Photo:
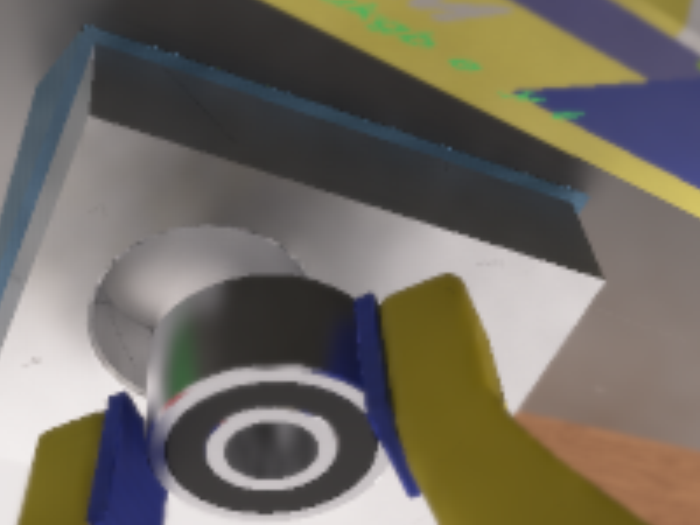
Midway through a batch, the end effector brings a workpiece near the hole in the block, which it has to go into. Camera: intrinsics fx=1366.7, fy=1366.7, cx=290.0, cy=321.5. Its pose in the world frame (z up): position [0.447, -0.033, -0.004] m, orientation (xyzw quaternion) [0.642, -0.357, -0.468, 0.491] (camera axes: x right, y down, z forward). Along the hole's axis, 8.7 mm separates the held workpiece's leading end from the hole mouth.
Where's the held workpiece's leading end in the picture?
(266, 358)
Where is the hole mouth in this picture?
(205, 322)
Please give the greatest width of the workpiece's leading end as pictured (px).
236
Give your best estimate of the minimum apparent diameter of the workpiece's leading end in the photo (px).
158
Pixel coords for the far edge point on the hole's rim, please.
(212, 406)
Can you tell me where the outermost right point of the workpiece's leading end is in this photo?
(384, 352)
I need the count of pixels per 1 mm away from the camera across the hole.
8.2
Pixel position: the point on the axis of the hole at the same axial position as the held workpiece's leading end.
(208, 382)
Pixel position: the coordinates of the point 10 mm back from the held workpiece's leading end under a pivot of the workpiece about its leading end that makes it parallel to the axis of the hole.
(273, 435)
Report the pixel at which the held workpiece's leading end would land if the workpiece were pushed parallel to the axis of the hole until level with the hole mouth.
(261, 299)
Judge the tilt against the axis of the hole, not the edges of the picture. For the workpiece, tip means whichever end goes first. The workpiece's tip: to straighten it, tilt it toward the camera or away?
Away, by 8°.
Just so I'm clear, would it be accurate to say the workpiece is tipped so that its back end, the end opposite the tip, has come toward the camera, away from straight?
No
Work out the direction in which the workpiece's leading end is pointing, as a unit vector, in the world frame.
[-0.67, 0.03, -0.74]
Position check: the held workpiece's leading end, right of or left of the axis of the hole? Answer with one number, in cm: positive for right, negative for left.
0.54
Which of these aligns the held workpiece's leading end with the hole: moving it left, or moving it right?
left
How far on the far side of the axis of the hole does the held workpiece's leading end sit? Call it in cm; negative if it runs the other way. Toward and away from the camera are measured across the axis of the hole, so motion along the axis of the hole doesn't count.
-0.23
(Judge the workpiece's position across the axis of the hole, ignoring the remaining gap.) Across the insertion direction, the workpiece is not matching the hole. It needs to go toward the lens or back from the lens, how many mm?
Back from the lens, 2.3 mm.
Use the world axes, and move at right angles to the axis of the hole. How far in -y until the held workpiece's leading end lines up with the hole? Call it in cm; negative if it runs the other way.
-0.39
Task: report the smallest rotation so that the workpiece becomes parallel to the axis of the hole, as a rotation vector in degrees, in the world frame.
[-1, 8, 1]
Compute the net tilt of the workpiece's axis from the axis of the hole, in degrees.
8
